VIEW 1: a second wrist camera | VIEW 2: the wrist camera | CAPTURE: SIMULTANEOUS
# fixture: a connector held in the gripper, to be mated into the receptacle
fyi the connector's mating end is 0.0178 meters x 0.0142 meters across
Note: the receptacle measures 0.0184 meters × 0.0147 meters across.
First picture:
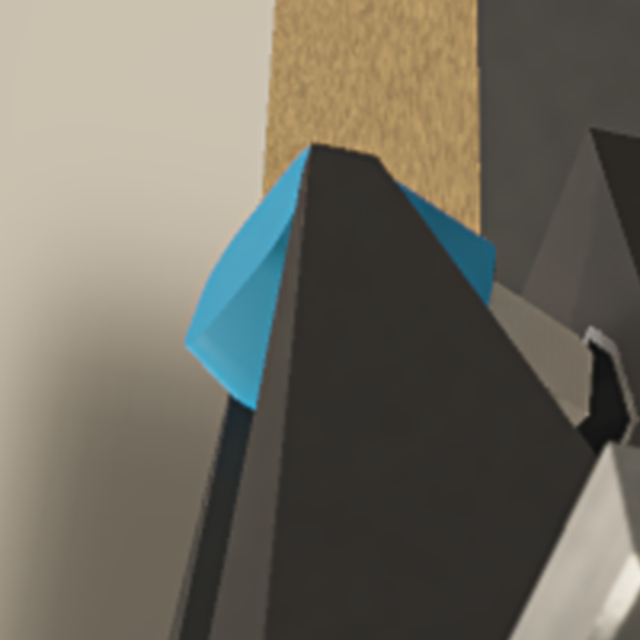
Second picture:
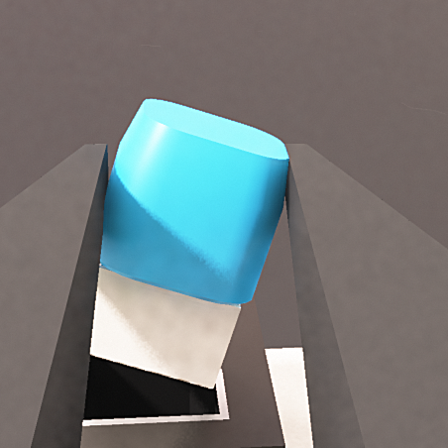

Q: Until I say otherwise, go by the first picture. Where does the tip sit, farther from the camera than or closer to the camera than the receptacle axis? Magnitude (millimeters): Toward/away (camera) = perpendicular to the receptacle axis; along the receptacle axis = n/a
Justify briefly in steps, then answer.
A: The first picture: tip at (531, 427), receptacle at (579, 445)
The second picture: tip at (143, 347), receptacle at (143, 381)
Let g be the gap along the axis, d the offset away from the first picture's camera, and s the offset downward in the first picture
s ≈ -0.8 mm
In the first picture it looks 4.4 mm out along the axis: 0.94 g + 0.33 d = 4.4
In the second picture it looks 0.1 mm across the axis (right is positive): -0.62 d - 0.79 s = 0.1
Solving: g = 4.4 mm, d = 0.9 mm
Answer: farther, 0.9 mm
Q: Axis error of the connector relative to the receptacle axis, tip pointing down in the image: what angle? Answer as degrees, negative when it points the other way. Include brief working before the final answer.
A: Tip at (531, 427)
20 mm back along its center line: (344, 306)
If it were straight, that would be at (311, 387)
The difference has a component of 85.4 px up in the image
At about 11.58 px/mm, that's 85.4 / 11.58 = 7.4 mm
Its rear end leans asin(7.4 / 20) = 22° that way, so its tip points down in the image
Answer: 22
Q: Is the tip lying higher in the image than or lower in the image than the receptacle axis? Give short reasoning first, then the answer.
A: Tip at (531, 427), receptacle at (579, 445)
Gap along the axis ≈ 4.4 mm
Pushed straight in, it lands at (578, 435)
Its miss has a component of 9.5 px up in the image
Scale that way ≈ 11.41 px/mm
Offset = 9.5 / 11.41 = 0.8 mm
Answer: higher
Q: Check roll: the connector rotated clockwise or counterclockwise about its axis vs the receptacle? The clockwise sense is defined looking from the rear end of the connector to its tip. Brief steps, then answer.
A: Across its tip, its midline runs from (471, 486) to (594, 364)
Matched to the receptacle, that would run from (470, 490) to (594, 360)
So it's rolled about 4° clockwise
Answer: clockwise
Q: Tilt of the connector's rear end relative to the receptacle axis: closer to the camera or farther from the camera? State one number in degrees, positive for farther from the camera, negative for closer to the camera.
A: -2
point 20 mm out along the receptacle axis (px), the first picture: (360, 406)
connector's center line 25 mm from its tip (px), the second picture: (203, 165)
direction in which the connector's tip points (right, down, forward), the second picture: [-0.30, 0.93, 0.20]
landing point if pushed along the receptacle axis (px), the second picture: (144, 375)
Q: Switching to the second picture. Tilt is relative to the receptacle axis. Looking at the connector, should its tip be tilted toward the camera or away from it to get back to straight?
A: away
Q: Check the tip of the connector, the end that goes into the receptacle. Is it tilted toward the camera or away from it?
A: Toward the camera
